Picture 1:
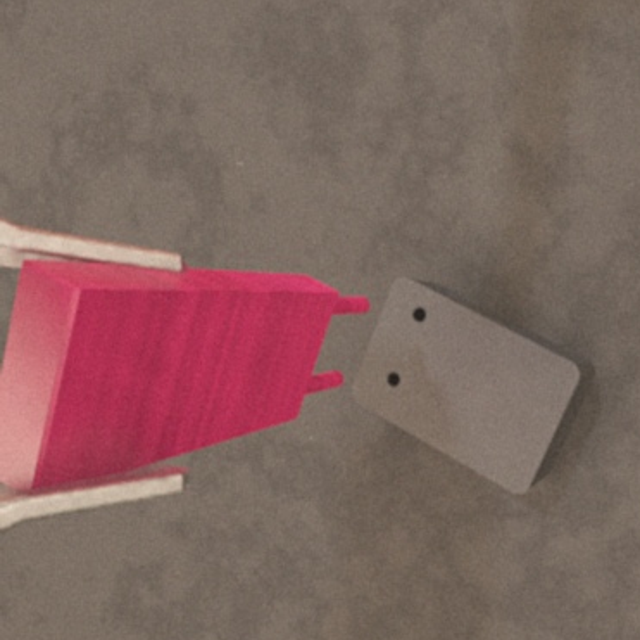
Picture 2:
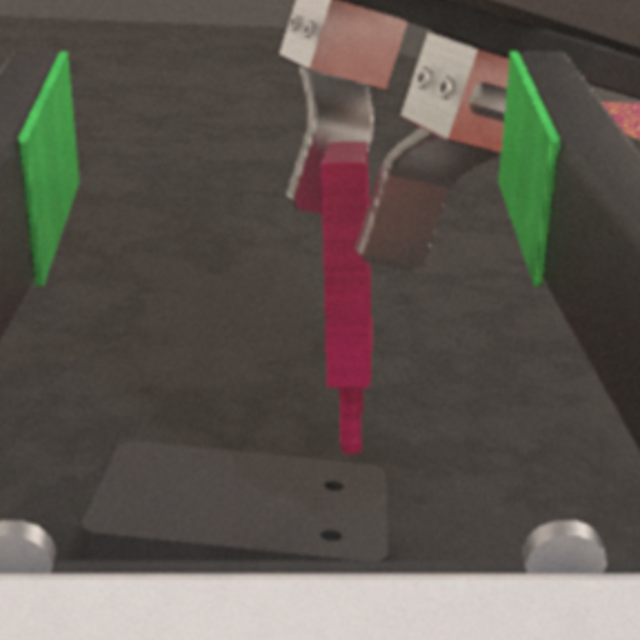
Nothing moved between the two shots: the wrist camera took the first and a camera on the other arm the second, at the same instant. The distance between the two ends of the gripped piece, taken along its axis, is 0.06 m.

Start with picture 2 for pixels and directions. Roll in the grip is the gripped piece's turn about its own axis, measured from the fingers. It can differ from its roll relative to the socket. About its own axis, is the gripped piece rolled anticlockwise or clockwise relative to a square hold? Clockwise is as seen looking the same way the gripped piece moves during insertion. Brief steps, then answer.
Across its leading end, its midline runs from (343, 432) to (362, 432)
Square in the fingers, that would run from (344, 433) to (361, 430)
So it's rolled about 27° clockwise
Answer: clockwise
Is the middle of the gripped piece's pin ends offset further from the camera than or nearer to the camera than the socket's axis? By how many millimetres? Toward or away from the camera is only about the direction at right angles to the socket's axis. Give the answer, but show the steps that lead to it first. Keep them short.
Picture 2: leading end at (352, 432), socket at (332, 509)
Picture 1: leading end at (350, 342), socket at (406, 347)
Let g be the gap along the axis, d the offset away from picture 2's camera, and s the offset to the right in picture 2
s ≈ 2.8 mm
In picture 2 it looks 15.9 mm out along the axis: 0.88 g + 0.48 d = 15.9
In picture 1 it looks -1.4 mm across the axis (down is positive): 0.89 d - 0.46 s = -1.4
Solving: g = 18.1 mm, d = -0.1 mm
Answer: nearer, 0.1 mm
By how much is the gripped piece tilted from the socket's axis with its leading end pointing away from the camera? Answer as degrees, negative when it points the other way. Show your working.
If it were straight, the gripped piece would be seen about 65° from end-on
It's seen about 68° from end-on
Its tail end leans 68 - 65 = 3° further from the camera, so its leading end points nearer to the camera
Answer: -3
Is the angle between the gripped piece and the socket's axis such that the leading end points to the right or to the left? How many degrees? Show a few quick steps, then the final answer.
Leading end at (352, 432)
50 mm back along its center line: (346, 198)
If it were straight, that would be at (372, 202)
The difference has a component of 26.1 px to the left
At about 4.89 px/mm, that's 26.1 / 4.89 = 5.3 mm
Its tail end leans asin(5.3 / 50) = 6° that way, so its leading end points to the right
Answer: right, 6 deg
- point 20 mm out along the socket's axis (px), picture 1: (353, 347)
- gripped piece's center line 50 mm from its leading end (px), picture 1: (116, 373)
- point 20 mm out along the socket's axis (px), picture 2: (340, 422)
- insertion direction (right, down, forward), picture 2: [-0.07, 0.98, 0.17]
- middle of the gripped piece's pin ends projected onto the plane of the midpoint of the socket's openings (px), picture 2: (345, 511)
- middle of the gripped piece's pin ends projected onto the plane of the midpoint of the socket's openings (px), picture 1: (398, 342)
